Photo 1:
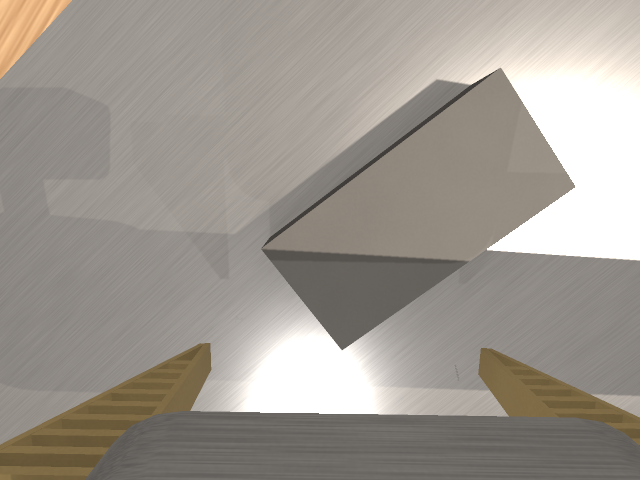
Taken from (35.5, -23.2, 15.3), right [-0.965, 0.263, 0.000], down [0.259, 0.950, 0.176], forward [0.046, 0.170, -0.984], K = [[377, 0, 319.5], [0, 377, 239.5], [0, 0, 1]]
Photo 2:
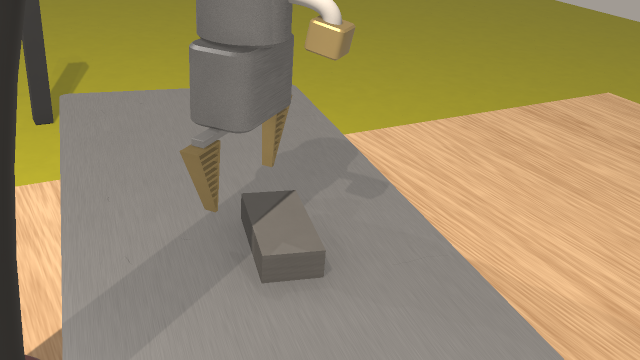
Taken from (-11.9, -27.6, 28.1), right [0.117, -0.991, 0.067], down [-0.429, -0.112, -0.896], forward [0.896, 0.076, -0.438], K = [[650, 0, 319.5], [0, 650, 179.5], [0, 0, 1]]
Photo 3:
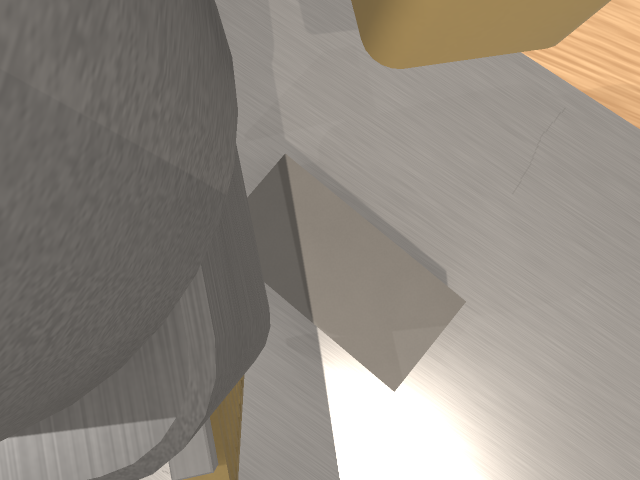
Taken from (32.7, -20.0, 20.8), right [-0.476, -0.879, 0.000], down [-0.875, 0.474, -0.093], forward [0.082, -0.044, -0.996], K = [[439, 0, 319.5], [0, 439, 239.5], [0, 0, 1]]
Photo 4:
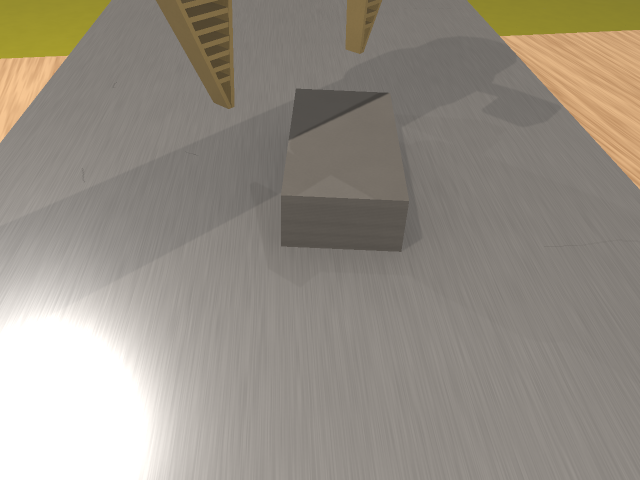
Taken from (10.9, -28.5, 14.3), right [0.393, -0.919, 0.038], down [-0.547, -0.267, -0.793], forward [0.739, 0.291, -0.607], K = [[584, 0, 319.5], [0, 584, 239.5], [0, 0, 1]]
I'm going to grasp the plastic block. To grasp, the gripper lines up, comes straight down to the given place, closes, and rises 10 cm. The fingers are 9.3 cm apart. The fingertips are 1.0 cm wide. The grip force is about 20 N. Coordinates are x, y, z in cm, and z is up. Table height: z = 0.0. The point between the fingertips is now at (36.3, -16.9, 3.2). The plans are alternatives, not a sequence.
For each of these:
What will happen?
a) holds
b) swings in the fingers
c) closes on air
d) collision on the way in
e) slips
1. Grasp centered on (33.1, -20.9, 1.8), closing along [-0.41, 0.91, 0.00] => a
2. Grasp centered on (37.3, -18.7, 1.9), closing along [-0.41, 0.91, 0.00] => a
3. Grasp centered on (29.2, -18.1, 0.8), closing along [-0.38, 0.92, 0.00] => d
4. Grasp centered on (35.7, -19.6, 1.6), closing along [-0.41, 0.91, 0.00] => a
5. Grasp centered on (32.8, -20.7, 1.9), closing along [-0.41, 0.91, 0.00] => a
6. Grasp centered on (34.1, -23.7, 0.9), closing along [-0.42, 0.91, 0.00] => d
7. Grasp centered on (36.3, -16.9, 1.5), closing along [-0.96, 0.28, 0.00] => e
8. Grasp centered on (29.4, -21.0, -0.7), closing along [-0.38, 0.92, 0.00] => d
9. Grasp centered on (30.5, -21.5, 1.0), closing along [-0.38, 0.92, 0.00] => a
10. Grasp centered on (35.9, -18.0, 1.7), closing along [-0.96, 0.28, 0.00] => e
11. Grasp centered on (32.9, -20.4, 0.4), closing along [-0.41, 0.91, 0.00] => a
